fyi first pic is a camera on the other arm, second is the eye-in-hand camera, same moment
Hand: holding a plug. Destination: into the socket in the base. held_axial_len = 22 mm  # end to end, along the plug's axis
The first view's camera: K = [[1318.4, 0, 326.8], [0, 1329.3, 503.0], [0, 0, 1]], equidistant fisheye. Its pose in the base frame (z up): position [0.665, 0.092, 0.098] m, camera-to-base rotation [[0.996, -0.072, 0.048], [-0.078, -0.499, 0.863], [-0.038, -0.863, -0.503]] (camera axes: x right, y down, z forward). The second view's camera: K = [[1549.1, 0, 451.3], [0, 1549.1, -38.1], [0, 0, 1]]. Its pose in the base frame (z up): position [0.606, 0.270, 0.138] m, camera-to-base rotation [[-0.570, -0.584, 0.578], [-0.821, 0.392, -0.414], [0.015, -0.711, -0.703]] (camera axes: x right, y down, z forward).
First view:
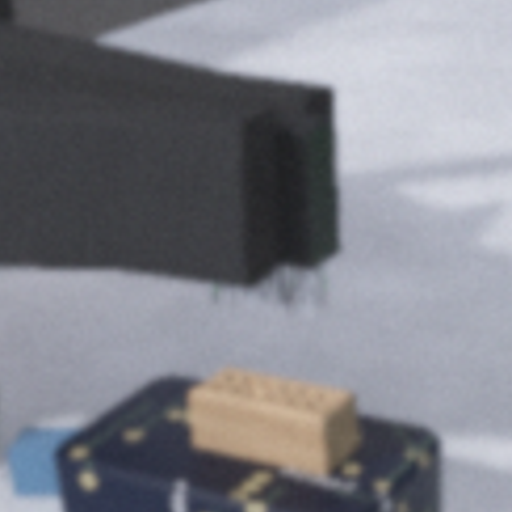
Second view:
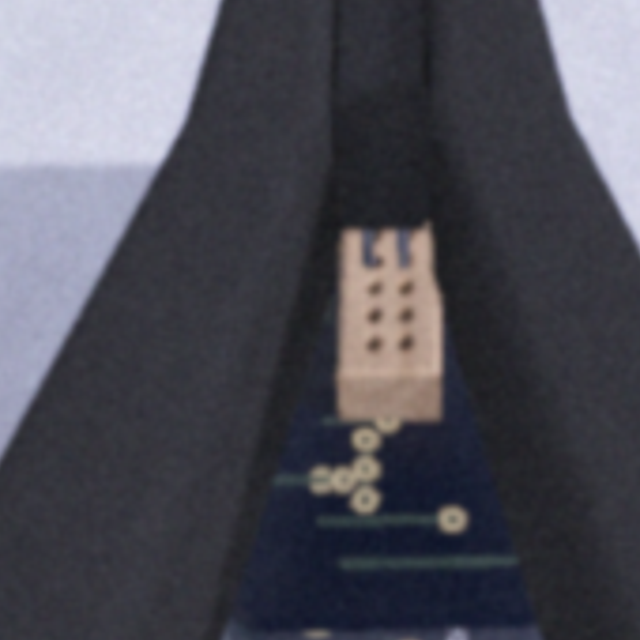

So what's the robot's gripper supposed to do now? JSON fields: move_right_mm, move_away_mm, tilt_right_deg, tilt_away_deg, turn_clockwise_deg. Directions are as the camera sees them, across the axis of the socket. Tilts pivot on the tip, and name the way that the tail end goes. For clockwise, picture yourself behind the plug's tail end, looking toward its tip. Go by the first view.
{"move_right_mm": -0.1, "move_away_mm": -0.1, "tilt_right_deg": 0, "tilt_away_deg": 0, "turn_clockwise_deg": 0}
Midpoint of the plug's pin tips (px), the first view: [267, 305]
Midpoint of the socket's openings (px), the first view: [271, 390]
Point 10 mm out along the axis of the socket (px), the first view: [266, 310]
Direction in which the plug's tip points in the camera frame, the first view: [0.04, 0.86, 0.50]
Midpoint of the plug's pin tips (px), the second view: [386, 193]
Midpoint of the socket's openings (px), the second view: [389, 273]
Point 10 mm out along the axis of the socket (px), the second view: [388, 199]
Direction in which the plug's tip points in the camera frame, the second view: [-0.02, 0.71, 0.70]
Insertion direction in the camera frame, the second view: [-0.02, 0.71, 0.70]
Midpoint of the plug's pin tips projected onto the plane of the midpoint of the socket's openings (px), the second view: [388, 273]
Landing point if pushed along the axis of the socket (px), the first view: [272, 390]
